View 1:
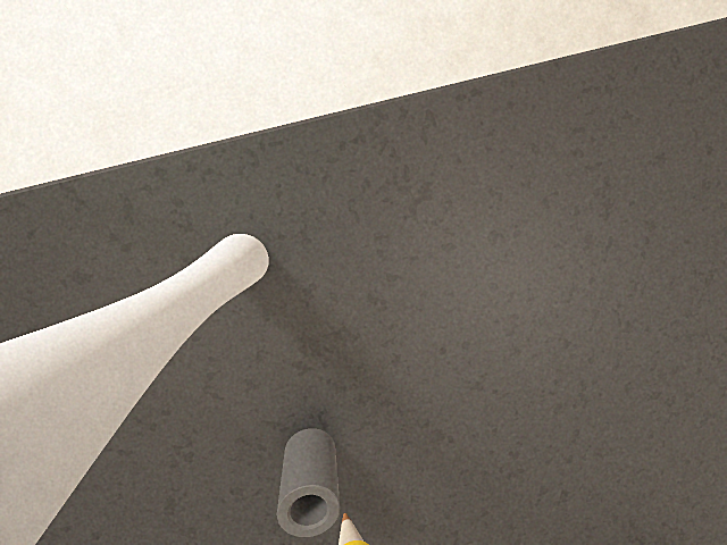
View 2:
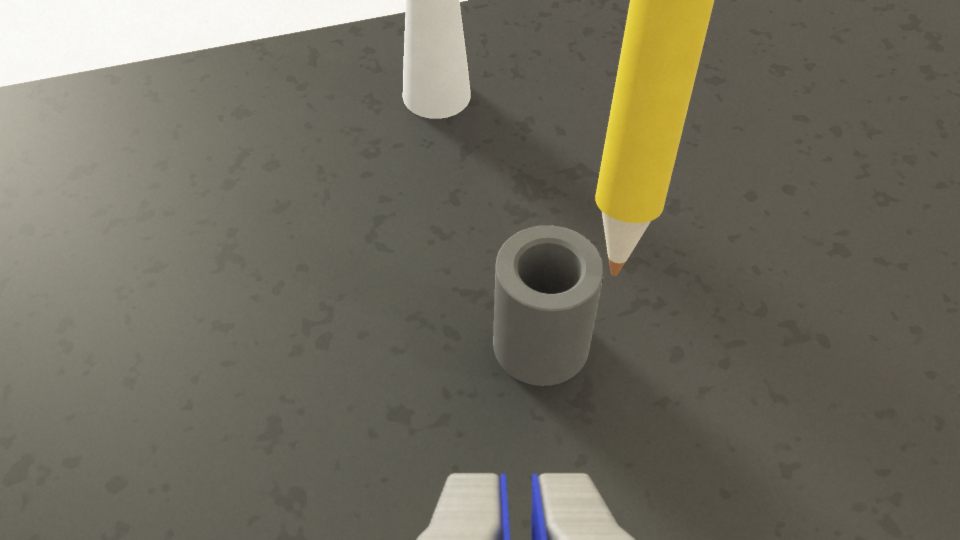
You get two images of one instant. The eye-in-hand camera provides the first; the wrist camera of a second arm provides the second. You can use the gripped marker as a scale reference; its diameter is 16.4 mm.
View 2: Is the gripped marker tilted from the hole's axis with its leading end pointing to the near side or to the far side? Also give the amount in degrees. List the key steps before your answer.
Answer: If it were straight, the gripped marker would be seen about 38° from end-on
It's seen about 49° from end-on
Its rear end leans 49 - 38 = 11° to the far side, so its leading end points to the near side
So: 11° to the near side

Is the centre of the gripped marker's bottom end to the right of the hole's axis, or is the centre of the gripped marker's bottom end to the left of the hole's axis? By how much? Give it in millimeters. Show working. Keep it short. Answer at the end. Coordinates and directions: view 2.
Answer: Leading end at (614, 273), hole at (549, 265)
Gap along the axis ≈ 0.3 mm
Pushed straight in, it lands at (614, 274)
Its miss has a component of 64.8 px right
Scale that way ≈ 3.89 px/mm
Offset = 64.8 / 3.89 = 16.7 mm
So: 16.7 mm right

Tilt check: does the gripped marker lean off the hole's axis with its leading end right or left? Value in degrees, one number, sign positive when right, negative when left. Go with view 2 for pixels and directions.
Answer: -1
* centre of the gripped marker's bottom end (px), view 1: (345, 514)
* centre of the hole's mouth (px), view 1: (308, 512)
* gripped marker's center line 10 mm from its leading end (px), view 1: (348, 532)
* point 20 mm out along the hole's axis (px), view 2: (555, 214)
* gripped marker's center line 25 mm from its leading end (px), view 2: (630, 196)
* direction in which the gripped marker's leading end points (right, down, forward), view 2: [-0.05, 0.74, 0.67]
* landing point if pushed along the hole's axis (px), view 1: (344, 514)

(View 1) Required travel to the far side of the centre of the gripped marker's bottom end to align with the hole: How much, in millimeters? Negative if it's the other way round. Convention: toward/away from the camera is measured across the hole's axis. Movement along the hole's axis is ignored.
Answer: -3.8

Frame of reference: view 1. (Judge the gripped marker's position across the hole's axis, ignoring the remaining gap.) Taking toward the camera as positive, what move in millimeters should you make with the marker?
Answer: 3.8 mm
